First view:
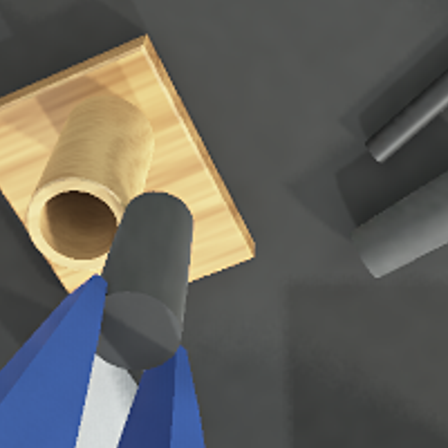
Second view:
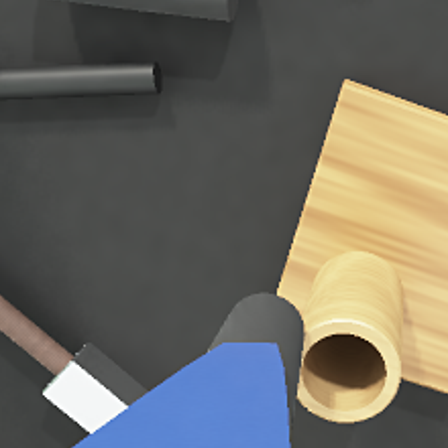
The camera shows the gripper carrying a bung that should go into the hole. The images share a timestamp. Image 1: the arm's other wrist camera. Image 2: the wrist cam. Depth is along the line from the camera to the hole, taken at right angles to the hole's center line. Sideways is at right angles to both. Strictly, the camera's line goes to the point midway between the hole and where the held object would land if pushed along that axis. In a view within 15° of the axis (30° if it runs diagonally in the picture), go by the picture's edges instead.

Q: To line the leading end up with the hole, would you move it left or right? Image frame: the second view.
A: Right

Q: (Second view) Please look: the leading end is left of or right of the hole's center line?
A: Left

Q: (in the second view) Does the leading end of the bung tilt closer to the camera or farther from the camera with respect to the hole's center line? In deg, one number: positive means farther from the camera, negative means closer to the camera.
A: 1

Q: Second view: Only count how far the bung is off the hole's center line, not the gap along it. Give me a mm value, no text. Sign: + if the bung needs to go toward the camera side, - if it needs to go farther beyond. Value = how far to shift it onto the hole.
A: -4.7
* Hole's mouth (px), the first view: (78, 226)
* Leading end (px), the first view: (158, 222)
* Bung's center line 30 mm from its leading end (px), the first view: (136, 314)
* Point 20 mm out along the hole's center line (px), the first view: (59, 281)
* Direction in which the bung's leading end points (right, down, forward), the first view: [-0.02, -0.59, 0.81]
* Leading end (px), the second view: (265, 330)
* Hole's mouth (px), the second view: (343, 373)
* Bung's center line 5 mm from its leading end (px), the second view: (262, 340)
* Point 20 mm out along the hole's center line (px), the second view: (334, 425)
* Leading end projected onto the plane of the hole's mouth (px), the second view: (268, 324)
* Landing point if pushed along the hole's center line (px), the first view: (159, 216)
